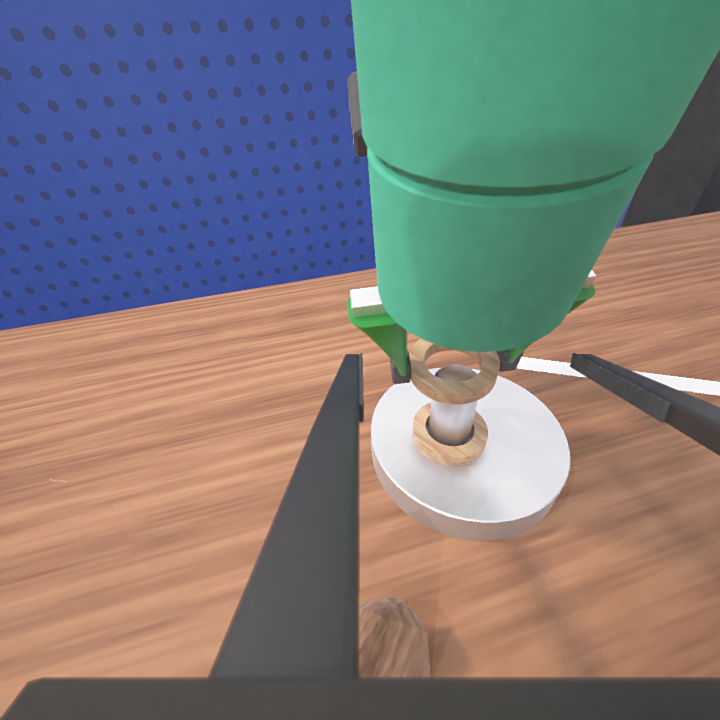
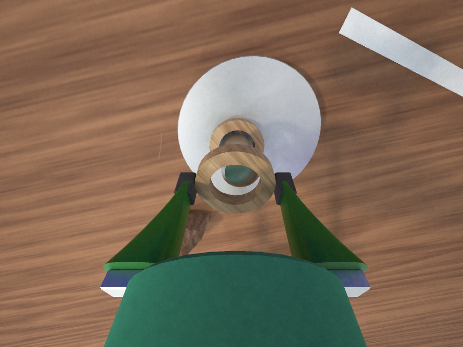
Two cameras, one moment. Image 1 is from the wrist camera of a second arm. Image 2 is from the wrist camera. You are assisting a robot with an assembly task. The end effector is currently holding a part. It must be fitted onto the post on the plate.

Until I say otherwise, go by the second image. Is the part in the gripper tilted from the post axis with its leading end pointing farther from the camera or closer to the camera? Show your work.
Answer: If it were straight, the part would be seen about 31° from end-on
It's seen about 38° from end-on
Its rear end leans 38 - 31 = 7° farther from the camera, so its leading end points closer to the camera
So: Closer
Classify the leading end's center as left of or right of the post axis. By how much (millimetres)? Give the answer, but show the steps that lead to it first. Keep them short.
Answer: Leading end at (235, 177), post at (241, 172)
Gap along the axis ≈ 5.1 mm
Pushed straight on, it lands at (234, 172)
Its miss has a component of 6.6 px left
Scale that way ≈ 1.74 px/mm
Offset = 6.6 / 1.74 = 3.8 mm
So: Left, 3.8 mm
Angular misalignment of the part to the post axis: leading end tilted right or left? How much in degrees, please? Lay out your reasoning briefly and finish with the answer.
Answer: Leading end at (235, 177)
10 mm back along its center line: (235, 189)
If it were straight, that would be at (236, 187)
The difference has a component of 1.4 px left
At about 1.98 px/mm, that's 1.4 / 1.98 = 0.7 mm
Its rear end leans asin(0.7 / 10) = 4° that way, so its leading end points right
So: Right, 4°
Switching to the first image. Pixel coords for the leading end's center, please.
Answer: (451, 370)
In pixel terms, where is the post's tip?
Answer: (458, 376)
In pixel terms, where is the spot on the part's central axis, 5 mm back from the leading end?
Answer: (452, 363)
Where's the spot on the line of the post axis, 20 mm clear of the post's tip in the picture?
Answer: (463, 344)
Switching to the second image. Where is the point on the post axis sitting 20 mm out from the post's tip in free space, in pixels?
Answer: (245, 192)
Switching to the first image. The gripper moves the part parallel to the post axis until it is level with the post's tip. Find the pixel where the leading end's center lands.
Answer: (450, 377)
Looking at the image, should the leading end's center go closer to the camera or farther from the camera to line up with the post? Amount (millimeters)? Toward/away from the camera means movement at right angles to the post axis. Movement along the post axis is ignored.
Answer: Farther, 1.5 mm
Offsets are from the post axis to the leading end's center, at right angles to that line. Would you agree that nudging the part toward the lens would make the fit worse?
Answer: Yes
